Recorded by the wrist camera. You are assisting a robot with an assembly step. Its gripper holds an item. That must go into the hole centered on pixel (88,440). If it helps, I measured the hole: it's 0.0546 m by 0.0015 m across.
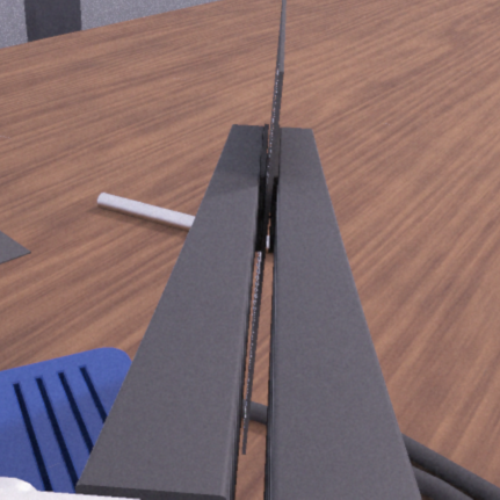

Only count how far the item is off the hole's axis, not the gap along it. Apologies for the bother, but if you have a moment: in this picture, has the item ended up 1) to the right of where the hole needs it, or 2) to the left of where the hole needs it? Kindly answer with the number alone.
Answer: 1
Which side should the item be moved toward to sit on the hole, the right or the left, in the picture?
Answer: left
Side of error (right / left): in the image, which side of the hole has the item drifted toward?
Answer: Right
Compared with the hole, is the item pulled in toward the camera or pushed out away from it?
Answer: Pushed out
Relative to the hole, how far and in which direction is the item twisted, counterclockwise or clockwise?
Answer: It's twisted 29.1° clockwise.
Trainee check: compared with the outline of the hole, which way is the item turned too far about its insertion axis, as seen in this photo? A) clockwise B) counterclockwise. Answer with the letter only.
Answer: A
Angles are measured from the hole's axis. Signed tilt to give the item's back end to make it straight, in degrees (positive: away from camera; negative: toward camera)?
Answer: +3.6°
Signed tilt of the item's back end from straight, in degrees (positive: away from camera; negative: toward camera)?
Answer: -3.6°
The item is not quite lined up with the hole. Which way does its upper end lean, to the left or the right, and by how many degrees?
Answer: To the right, 1.5°
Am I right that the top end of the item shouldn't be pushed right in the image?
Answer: Yes
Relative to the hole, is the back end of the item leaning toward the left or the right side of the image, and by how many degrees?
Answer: Toward the right side, 1.5 degrees
